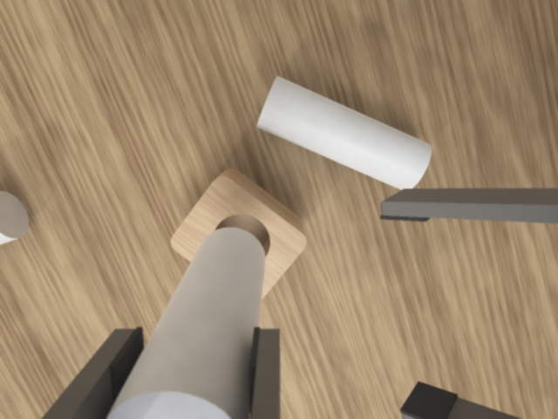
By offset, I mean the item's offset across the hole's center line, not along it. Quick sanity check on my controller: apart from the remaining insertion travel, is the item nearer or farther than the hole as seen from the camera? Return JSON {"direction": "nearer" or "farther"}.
{"direction": "nearer"}
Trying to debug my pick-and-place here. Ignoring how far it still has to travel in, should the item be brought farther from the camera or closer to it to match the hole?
Farther
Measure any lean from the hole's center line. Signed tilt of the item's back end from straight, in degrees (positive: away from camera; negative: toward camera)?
+4°
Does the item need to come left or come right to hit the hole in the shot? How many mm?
Right, 1.6 mm
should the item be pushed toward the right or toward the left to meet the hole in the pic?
toward the right
